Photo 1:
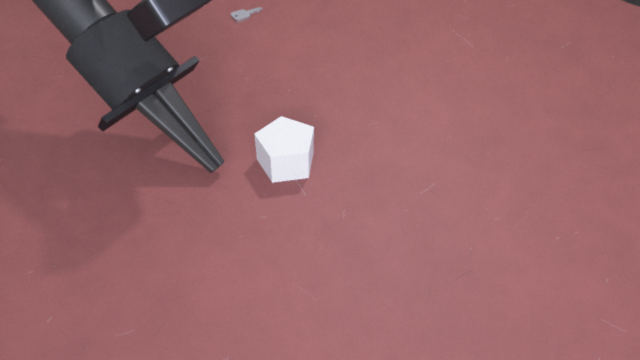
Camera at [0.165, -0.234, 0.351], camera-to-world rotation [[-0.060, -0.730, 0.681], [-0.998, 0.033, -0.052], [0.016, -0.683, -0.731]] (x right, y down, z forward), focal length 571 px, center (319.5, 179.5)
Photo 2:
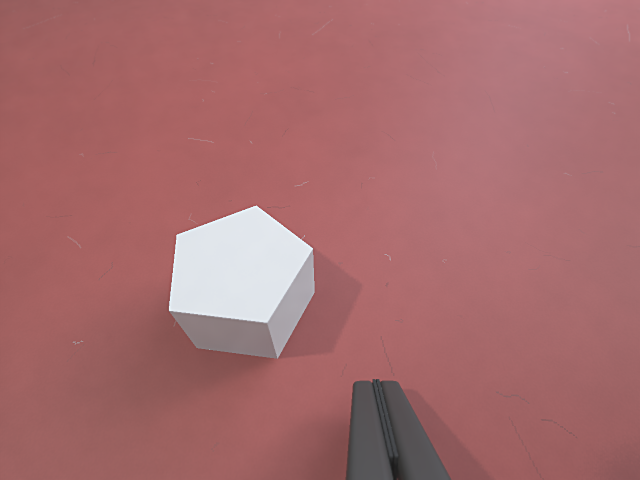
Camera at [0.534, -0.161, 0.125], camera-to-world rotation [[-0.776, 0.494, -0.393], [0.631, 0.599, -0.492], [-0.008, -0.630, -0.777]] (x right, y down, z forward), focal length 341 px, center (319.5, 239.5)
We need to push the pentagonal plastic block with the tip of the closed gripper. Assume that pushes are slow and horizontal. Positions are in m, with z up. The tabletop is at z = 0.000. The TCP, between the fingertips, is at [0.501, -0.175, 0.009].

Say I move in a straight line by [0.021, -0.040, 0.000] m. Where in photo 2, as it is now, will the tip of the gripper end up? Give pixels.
[253, 335]

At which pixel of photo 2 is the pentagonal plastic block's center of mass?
[245, 283]

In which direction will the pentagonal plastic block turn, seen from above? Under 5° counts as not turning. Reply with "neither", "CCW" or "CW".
CW

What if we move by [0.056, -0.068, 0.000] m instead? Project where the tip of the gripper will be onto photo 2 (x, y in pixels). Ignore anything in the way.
[126, 337]

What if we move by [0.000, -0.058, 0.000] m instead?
[274, 273]
